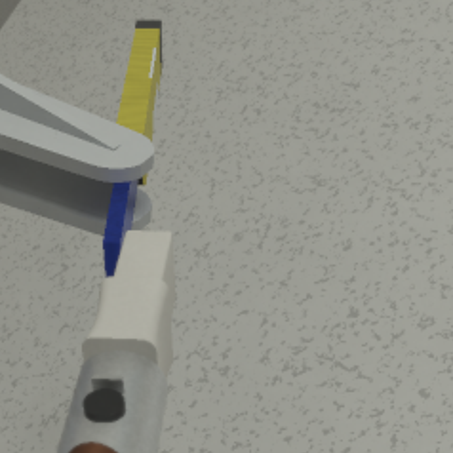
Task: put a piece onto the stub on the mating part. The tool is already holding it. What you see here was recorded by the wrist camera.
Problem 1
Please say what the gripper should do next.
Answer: Swing the piece's tail end 4 degrees to the right, pivoting on its leading end. Shift the piece 8 mm to the left and 9 mm further from the camera. Then guide it straight on.
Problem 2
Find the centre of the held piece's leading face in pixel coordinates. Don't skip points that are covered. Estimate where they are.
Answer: (151, 264)
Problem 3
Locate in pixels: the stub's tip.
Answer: (113, 263)
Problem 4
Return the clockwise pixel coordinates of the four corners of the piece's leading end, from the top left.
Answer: (125, 229), (172, 230), (176, 298), (132, 296)
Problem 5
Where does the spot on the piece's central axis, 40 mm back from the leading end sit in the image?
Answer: (119, 402)
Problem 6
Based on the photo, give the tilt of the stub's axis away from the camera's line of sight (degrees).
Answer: 32 degrees
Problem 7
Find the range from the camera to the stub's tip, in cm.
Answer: 18.4 cm
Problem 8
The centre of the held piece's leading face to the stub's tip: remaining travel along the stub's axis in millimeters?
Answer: 12 mm
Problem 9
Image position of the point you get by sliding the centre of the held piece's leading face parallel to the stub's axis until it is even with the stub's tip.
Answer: (155, 231)
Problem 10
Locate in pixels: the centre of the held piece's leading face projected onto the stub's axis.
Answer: (107, 296)
